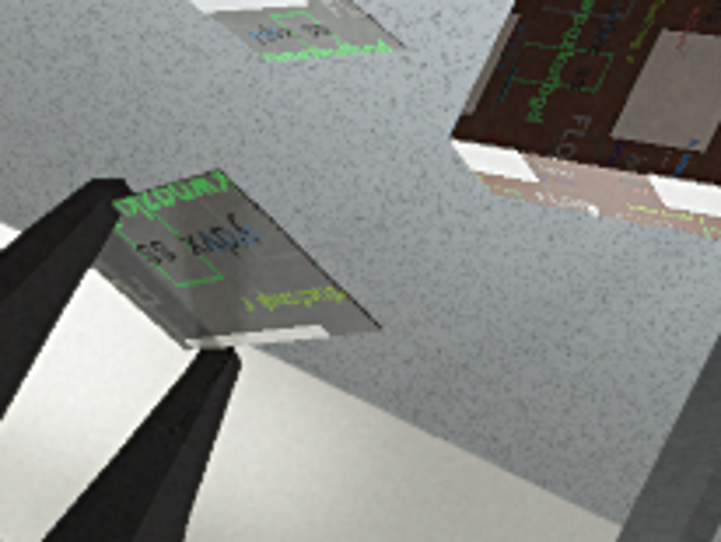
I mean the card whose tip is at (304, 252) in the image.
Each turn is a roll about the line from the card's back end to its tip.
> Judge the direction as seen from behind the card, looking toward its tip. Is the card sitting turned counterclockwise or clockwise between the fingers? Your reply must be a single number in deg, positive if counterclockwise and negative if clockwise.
-5.6

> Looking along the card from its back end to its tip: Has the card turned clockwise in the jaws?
yes
